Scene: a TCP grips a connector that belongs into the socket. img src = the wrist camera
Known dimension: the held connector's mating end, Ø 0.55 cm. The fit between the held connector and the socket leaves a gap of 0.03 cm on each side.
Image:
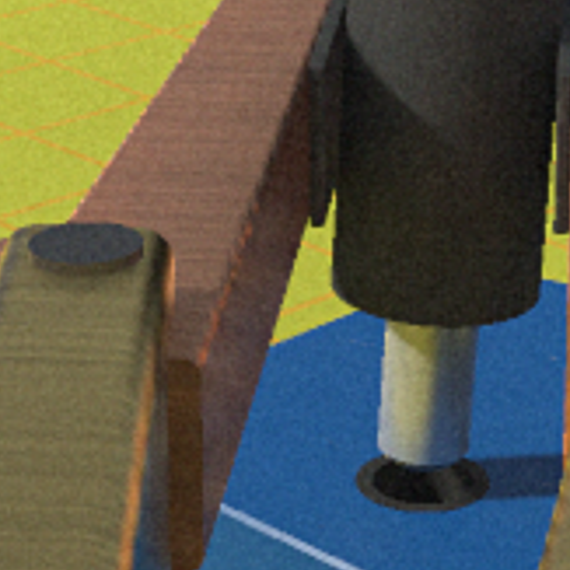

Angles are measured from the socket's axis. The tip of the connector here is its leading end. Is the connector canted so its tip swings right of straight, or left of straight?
Left
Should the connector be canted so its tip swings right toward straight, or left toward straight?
Right
